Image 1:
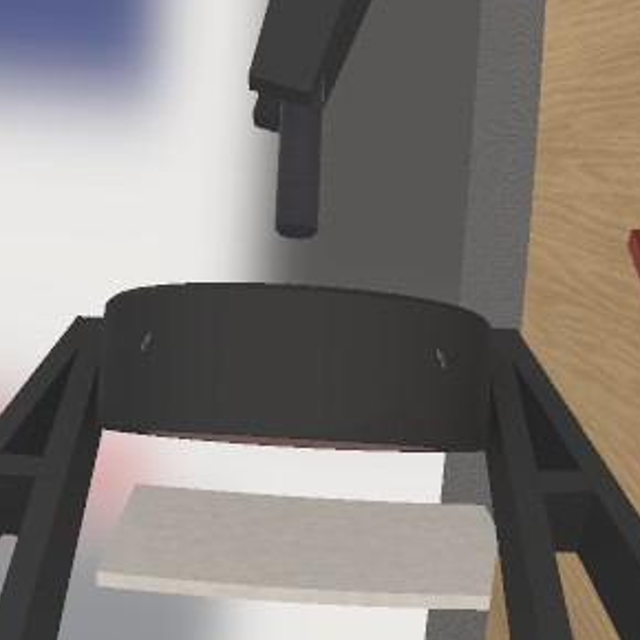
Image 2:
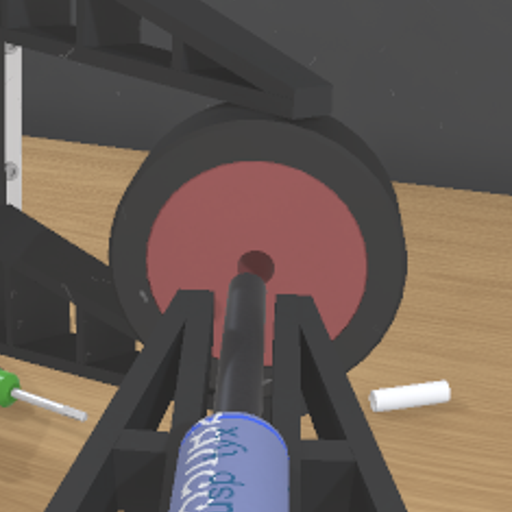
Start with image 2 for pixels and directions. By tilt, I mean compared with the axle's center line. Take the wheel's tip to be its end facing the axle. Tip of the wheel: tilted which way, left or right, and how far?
3° to the left
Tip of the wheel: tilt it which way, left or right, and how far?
3° to the right
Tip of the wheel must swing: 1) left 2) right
2
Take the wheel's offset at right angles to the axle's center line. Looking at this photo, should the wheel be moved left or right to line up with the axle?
It should be moved left.
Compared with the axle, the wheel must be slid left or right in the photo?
Left
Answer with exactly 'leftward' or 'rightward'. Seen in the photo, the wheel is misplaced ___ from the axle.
rightward
